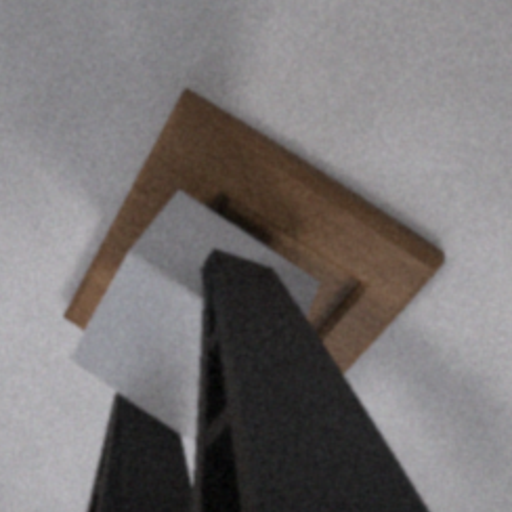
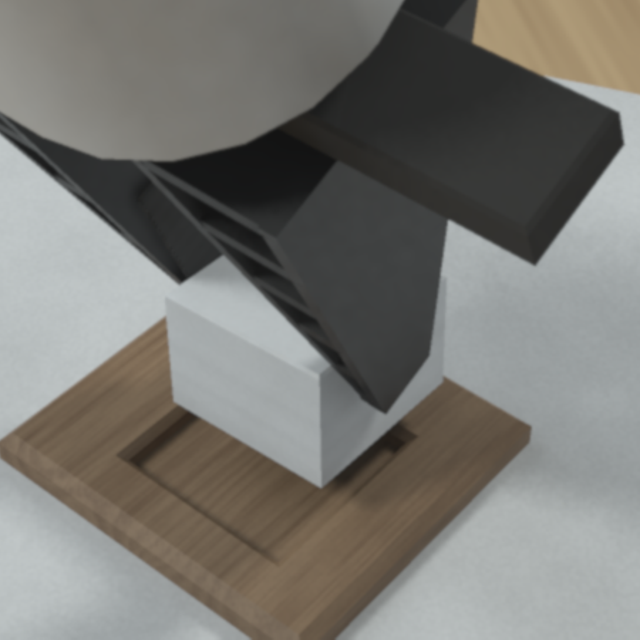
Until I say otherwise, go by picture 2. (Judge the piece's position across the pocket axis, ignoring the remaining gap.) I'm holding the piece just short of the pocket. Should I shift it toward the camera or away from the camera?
I should shift it toward the camera.

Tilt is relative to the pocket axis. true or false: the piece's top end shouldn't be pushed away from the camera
true

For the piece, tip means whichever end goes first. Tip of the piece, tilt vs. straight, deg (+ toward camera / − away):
4°

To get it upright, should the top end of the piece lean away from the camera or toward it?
toward

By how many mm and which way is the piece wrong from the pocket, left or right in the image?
5.9 mm right

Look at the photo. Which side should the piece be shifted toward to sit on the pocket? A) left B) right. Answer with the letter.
A

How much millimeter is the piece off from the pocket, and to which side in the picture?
5.9 mm to the right
